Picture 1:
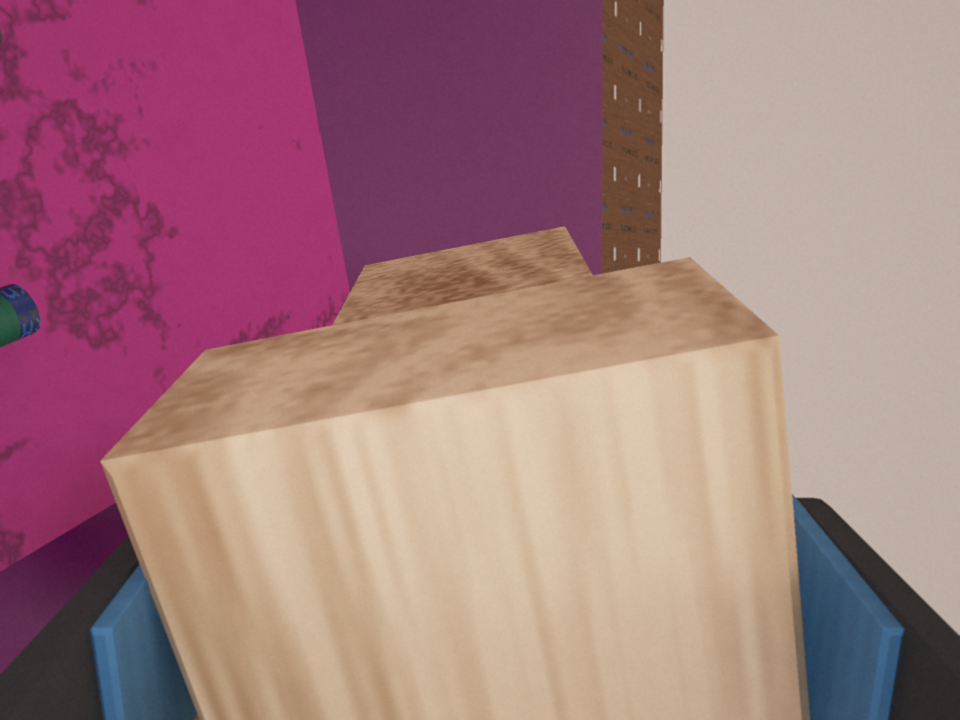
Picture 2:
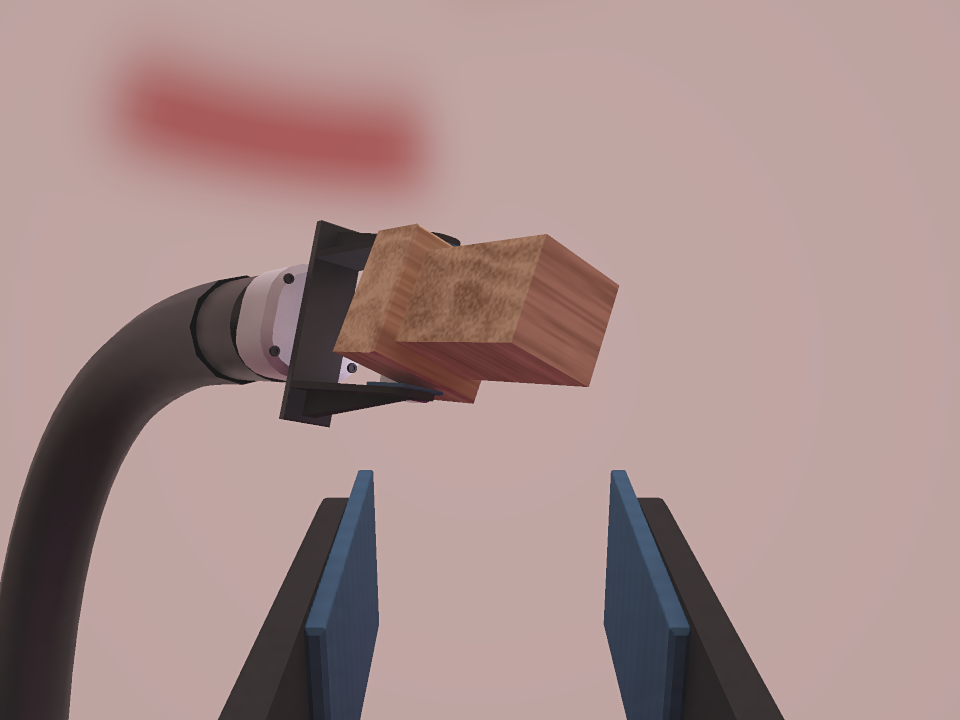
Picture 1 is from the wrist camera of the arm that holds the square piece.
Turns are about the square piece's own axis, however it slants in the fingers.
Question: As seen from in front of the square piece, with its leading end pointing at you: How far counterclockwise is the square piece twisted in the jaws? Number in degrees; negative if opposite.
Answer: -11.1
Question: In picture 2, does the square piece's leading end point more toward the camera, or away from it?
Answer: toward
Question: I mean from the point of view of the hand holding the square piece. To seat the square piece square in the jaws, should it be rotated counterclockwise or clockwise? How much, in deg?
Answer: clockwise, 11.1°
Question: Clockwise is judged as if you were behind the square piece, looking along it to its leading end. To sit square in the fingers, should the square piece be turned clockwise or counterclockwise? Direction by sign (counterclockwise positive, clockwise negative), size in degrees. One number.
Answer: -11.1
